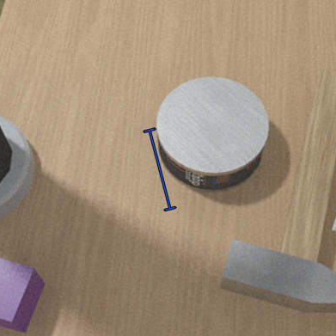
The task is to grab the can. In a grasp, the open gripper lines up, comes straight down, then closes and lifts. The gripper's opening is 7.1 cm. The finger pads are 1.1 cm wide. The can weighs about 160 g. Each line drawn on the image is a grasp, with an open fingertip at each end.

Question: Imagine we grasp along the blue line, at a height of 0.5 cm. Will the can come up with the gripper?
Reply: No.
